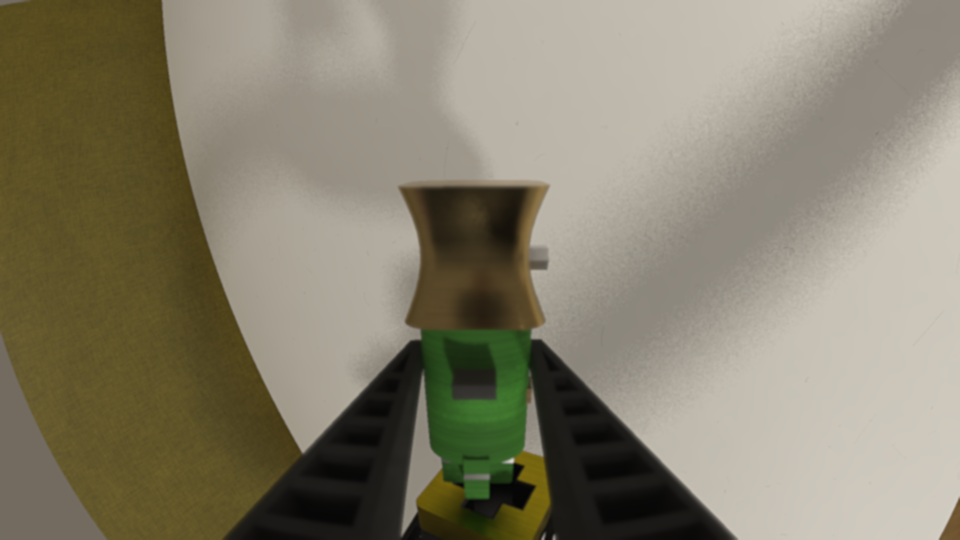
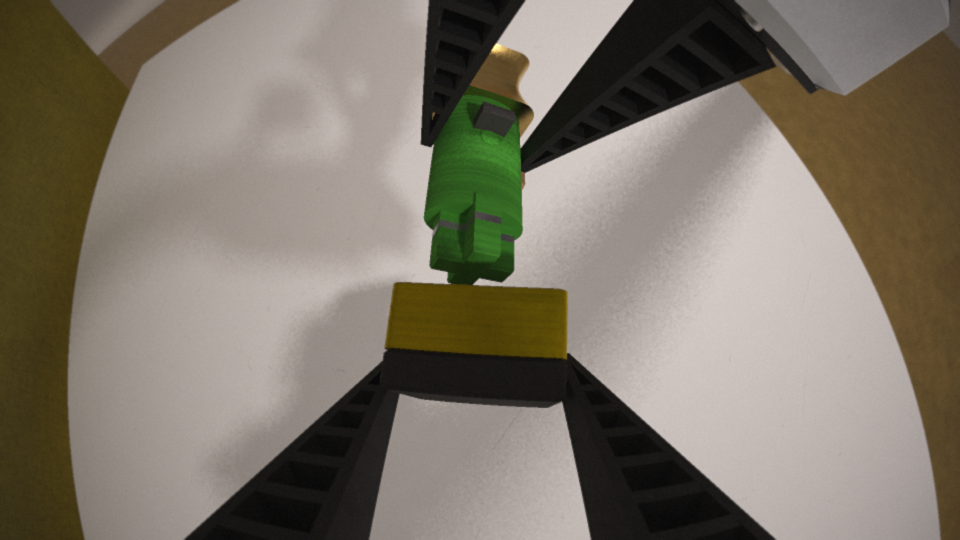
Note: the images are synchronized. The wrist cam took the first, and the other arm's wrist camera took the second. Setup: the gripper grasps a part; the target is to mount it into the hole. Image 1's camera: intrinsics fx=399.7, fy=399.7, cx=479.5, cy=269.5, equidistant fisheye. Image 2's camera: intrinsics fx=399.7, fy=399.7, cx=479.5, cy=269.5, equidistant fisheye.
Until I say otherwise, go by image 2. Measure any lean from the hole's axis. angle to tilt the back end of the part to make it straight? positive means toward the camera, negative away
+4.8°
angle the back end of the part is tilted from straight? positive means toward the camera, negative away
-4.8°
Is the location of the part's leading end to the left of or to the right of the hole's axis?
left
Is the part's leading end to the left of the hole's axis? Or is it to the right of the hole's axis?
left
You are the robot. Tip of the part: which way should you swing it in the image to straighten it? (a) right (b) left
b
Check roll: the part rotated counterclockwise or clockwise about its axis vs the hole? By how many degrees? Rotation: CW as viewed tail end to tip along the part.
counterclockwise, 26.1°
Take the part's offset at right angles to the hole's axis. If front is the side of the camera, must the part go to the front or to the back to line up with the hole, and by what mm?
To the back, 4.6 mm.
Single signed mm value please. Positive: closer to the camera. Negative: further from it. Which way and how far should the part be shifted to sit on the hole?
-4.6
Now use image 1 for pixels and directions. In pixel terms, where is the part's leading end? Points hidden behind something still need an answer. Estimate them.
(477, 475)
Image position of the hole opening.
(494, 485)
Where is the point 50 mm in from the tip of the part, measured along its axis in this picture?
(475, 337)
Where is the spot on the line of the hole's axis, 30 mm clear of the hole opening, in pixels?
(496, 423)
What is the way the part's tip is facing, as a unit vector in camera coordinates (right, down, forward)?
[0.01, 0.96, 0.27]
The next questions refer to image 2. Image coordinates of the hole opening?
(484, 310)
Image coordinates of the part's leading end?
(471, 271)
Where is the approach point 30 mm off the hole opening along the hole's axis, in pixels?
(491, 211)
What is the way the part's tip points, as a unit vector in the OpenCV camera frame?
[-0.03, 0.90, -0.44]
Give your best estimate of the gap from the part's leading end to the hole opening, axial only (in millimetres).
9.1 mm
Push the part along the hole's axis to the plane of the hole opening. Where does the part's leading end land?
(468, 304)
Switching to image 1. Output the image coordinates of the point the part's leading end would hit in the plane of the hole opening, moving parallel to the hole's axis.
(477, 491)
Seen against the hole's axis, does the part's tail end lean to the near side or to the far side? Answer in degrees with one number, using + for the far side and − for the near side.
5.3
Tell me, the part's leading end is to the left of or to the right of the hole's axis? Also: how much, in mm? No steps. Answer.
left, 5.5 mm
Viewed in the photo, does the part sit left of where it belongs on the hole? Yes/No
Yes
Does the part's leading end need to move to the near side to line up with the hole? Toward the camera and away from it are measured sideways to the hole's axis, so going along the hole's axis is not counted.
no
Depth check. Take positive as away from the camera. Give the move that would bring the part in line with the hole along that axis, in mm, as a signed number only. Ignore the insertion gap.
+3.0
